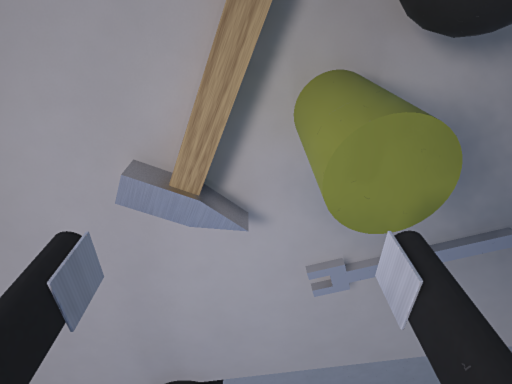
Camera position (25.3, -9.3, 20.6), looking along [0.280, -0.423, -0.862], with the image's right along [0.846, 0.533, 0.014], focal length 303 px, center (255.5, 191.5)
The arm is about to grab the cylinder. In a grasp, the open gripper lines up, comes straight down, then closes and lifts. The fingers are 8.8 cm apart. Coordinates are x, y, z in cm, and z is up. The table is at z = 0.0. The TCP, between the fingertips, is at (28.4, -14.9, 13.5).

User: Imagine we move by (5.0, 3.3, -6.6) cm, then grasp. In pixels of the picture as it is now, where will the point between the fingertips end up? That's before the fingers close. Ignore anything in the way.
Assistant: (364, 160)

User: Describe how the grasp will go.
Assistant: It's held firmly, and lifts cleanly.

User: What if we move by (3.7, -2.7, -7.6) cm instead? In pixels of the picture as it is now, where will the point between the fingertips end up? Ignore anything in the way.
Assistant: (273, 221)
